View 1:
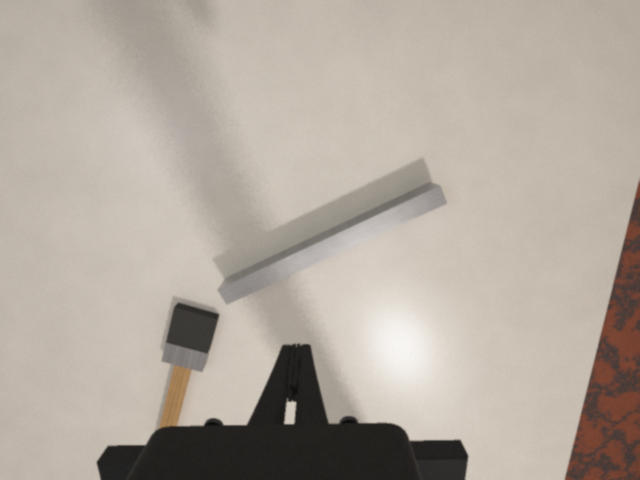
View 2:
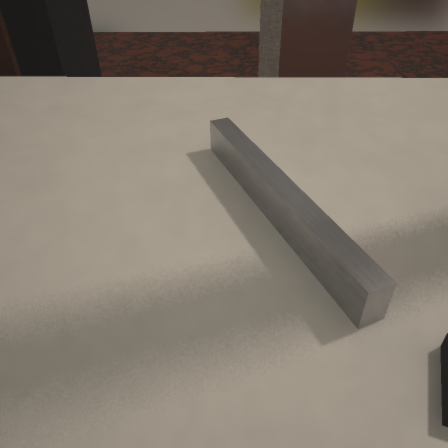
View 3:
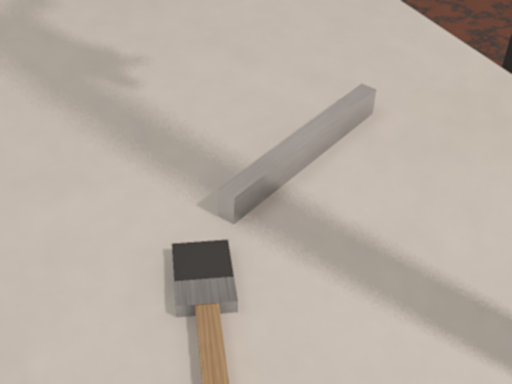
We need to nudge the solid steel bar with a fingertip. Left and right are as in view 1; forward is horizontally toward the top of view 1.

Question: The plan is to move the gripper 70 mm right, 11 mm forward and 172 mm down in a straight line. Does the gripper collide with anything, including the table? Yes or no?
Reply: No
